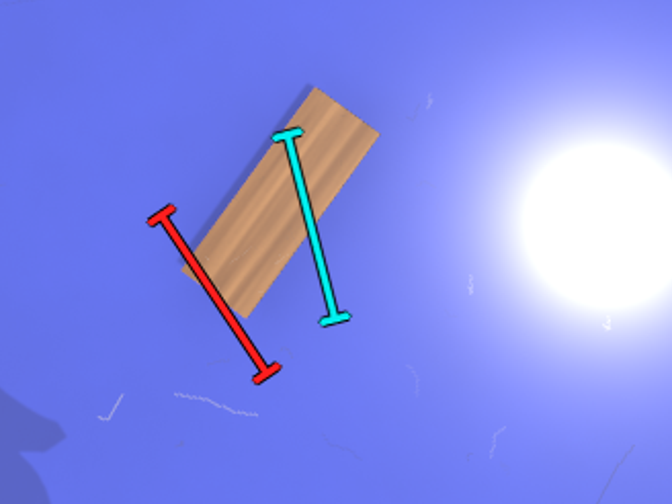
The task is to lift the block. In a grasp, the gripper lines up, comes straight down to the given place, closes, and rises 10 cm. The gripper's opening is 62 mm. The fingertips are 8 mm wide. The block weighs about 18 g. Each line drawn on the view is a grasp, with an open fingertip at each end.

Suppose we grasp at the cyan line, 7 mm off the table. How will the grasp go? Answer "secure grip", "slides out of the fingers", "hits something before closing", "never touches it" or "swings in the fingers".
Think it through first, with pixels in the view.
Open fingertips: (287, 134) and (334, 318)
Way in: a finger hits the block at (278, 136).
Answer: hits something before closing
